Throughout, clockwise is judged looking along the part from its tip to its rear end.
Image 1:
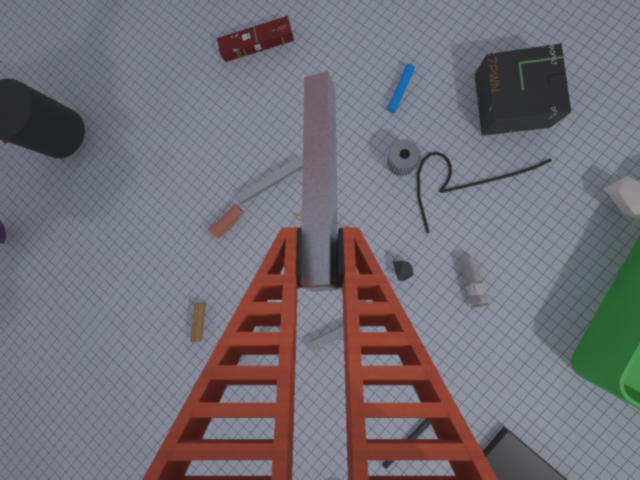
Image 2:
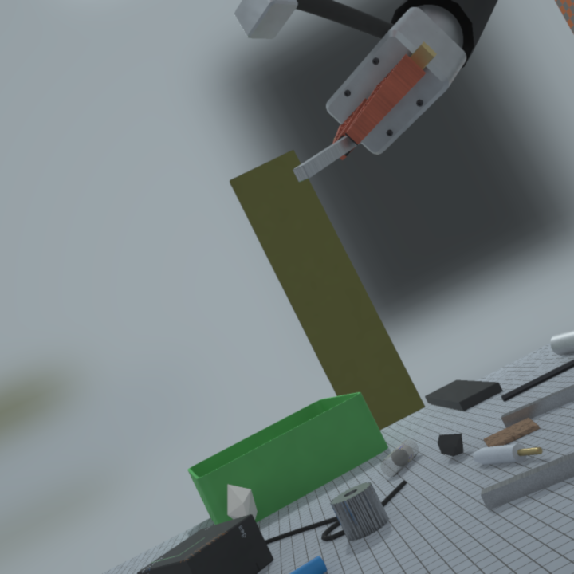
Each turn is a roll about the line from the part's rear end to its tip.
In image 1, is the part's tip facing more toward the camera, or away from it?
away

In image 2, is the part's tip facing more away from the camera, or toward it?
toward

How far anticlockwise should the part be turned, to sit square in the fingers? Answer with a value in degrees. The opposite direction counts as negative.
19.5
